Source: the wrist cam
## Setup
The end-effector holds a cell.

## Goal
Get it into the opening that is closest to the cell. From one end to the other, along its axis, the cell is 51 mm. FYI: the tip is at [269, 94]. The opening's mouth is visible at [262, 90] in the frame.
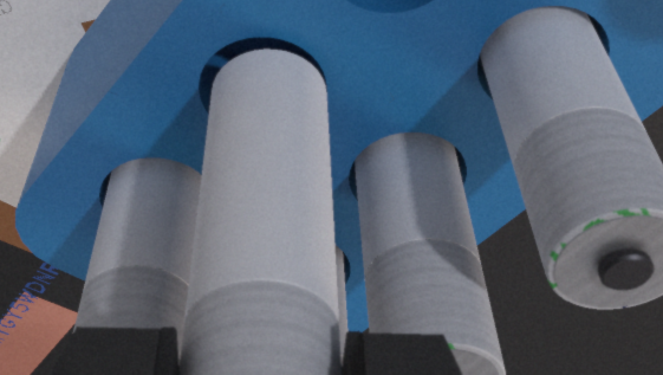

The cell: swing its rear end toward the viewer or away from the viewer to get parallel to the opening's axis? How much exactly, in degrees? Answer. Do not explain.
0°
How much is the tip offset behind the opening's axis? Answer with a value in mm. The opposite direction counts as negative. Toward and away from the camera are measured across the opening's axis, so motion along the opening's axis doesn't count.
-1
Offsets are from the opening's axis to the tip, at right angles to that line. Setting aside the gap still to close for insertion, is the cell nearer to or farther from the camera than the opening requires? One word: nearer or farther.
nearer
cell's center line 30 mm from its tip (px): [263, 285]
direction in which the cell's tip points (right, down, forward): [-0.01, -0.61, 0.79]
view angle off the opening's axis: 38°
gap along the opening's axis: 2 mm
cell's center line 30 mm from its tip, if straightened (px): [263, 285]
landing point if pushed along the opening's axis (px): [269, 85]
